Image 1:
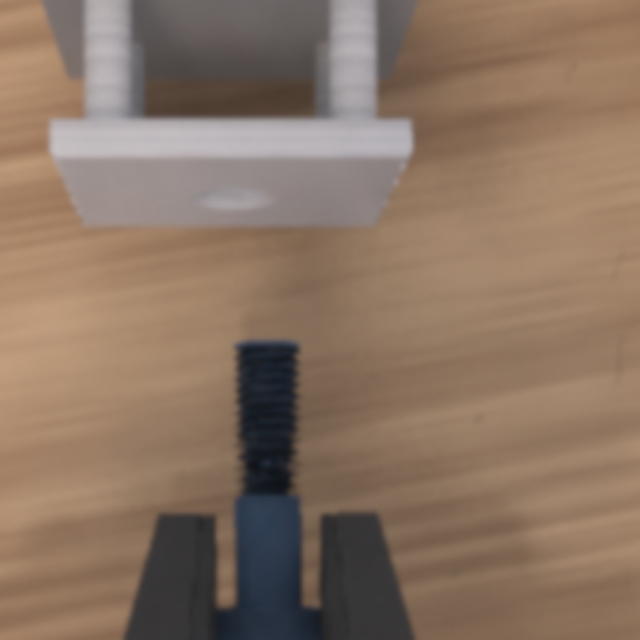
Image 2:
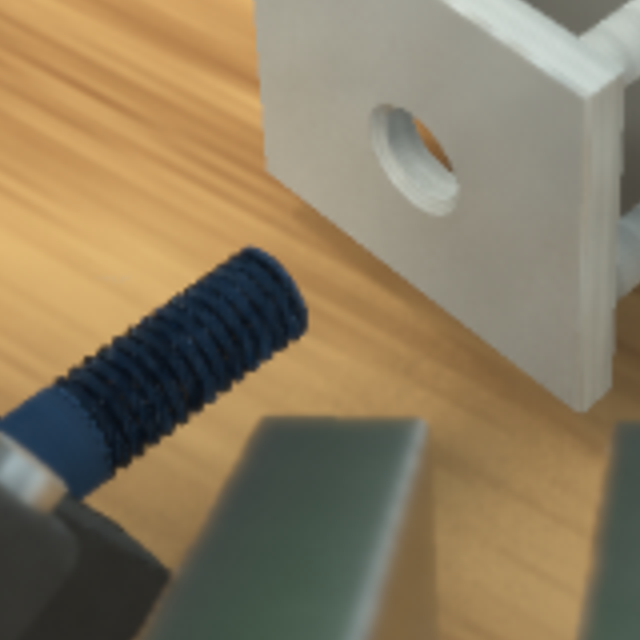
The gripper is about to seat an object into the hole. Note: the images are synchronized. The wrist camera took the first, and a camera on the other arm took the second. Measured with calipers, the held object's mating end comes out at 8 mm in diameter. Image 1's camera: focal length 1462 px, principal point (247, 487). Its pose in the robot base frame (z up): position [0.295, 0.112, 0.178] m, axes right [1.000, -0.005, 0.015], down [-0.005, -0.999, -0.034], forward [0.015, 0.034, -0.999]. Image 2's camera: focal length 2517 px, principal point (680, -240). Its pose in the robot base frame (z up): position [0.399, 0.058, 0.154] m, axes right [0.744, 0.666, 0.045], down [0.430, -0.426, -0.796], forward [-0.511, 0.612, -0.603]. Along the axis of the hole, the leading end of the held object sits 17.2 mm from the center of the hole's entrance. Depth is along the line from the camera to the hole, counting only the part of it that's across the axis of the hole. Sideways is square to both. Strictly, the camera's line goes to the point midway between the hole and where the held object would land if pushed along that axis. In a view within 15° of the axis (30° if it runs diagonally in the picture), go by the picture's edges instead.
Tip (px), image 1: (267, 343)
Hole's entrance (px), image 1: (233, 199)
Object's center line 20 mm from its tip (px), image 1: (268, 517)
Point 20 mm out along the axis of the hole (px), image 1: (234, 370)
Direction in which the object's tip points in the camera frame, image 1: [-0.01, -1.00, 0.03]
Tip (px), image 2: (275, 289)
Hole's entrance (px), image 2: (412, 160)
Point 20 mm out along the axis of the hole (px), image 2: (213, 302)
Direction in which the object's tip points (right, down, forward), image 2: [0.67, -0.43, 0.61]
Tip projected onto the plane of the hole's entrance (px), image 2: (445, 166)
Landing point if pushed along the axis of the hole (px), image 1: (266, 195)
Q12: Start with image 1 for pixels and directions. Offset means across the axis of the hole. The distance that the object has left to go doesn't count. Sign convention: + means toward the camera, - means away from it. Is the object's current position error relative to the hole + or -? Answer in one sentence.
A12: The error is +.
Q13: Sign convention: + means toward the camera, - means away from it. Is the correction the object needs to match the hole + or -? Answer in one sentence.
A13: The correction is -.
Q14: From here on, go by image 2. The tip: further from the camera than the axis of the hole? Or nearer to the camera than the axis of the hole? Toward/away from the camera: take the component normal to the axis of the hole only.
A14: Nearer
